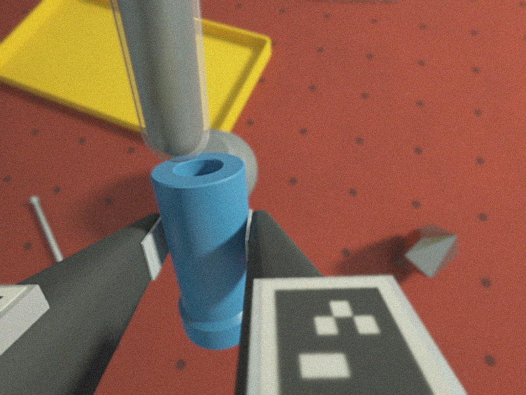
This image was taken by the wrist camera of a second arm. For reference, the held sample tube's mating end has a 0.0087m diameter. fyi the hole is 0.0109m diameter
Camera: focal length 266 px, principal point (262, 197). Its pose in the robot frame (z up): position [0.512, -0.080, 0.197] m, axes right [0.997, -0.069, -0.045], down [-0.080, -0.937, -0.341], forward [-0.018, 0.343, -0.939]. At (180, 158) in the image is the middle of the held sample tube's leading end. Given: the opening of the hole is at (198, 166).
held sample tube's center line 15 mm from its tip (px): (161, 36)
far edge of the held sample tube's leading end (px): (180, 152)
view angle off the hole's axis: 70°
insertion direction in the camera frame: [0.04, 0.88, 0.47]
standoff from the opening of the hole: 9.3 mm
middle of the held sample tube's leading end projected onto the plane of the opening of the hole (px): (191, 213)
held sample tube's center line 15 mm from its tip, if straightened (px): (157, 36)

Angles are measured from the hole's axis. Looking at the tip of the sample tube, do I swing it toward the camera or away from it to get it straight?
Toward

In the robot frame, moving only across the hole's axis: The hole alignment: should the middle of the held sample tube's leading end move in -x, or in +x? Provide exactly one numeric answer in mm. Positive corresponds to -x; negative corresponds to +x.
+2.9

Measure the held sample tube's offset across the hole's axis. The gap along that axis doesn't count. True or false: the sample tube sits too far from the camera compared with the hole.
False

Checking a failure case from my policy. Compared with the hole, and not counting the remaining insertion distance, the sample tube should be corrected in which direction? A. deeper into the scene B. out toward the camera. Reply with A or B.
A

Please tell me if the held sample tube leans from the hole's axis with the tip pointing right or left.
left

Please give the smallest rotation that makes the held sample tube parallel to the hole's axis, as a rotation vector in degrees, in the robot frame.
[-8, -3, 3]

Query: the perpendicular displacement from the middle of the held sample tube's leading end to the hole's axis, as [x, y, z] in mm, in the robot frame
[-2.9, 15.8, -14.1]
